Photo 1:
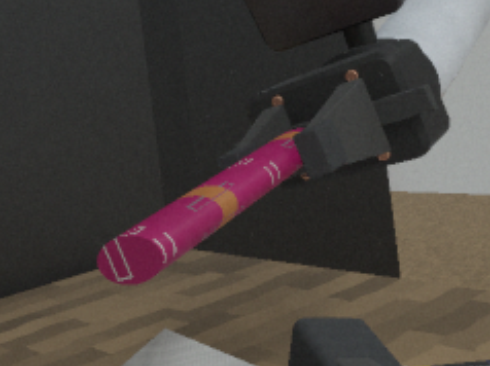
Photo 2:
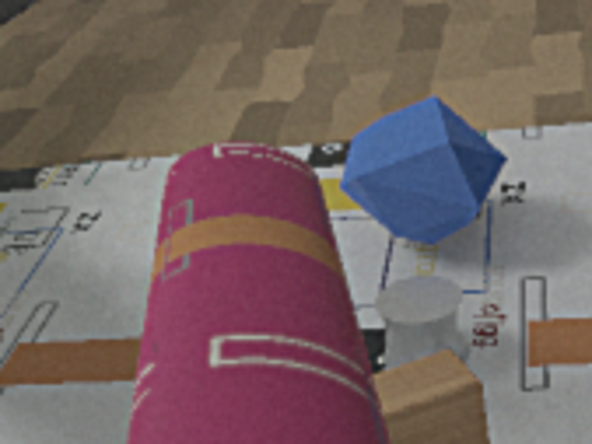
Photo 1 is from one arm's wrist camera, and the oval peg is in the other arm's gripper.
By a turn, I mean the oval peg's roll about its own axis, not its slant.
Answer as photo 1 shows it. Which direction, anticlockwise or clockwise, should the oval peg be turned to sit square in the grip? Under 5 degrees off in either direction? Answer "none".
none

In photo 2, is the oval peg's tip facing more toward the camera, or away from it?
Away

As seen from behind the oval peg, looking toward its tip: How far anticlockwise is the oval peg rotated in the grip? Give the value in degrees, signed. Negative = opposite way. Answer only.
-2.8

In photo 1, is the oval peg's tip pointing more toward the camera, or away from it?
Toward

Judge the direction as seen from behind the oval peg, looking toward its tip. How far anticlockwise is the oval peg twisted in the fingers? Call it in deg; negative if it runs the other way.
-2.8
